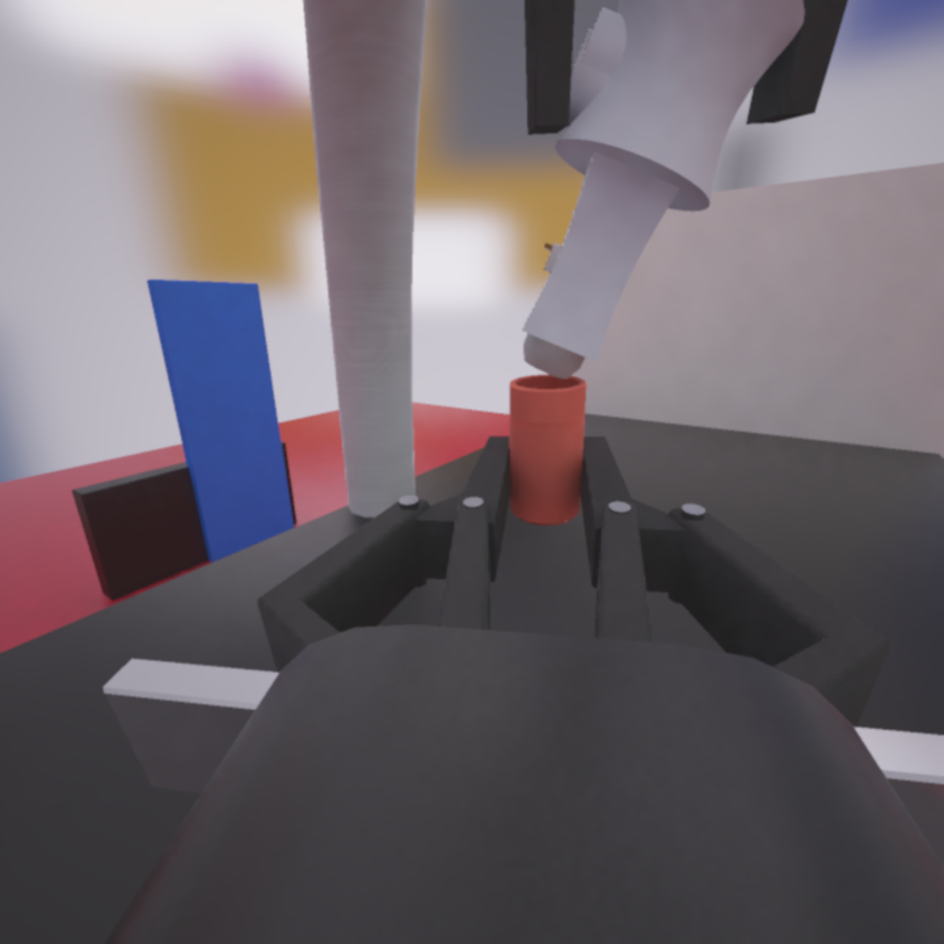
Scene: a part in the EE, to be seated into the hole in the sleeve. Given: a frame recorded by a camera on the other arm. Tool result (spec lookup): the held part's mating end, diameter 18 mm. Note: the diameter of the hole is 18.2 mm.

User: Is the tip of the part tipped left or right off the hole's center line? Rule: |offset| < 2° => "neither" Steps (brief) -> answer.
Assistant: Tip at x=545, y=368
50 mm back along its center line: x=628, y=182
If it were straight, that would be at x=550, y=168
The difference has a component of 80.2 px right
At about 4.11 px/mm, that's 80.2 / 4.11 = 19.5 mm
Its back end leans asin(19.5 / 50) = 23° that way, so its tip points left
=> Left

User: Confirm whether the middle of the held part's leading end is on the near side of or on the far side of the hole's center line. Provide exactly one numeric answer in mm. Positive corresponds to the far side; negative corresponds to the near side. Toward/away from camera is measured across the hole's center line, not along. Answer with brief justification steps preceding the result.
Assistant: Tip at x=545, y=368, hole at x=547, y=381
Gap along the axis ≈ 3.0 mm
Pushed straight in, it lands at x=545, y=379
Its miss has a component of 2.4 px to the far side
Scale that way ≈ 0.74 px/mm
Offset = 2.4 / 0.74 = 3.2 mm
=> 3.2

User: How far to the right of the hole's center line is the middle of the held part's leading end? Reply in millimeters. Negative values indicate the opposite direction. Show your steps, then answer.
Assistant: Tip at x=545, y=368, hole at x=547, y=381
Gap along the axis ≈ 3.0 mm
Pushed straight in, it lands at x=545, y=379
Its miss has a component of 1.9 px left
Scale that way ≈ 3.48 px/mm
Offset = 1.9 / 3.48 = 0.5 mm
=> -0.5
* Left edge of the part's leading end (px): x=523, y=359
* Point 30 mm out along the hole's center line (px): x=550, y=268
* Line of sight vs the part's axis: 82°
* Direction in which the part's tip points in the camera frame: [-0.35, 0.85, 0.39]
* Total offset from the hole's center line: 3.3 mm
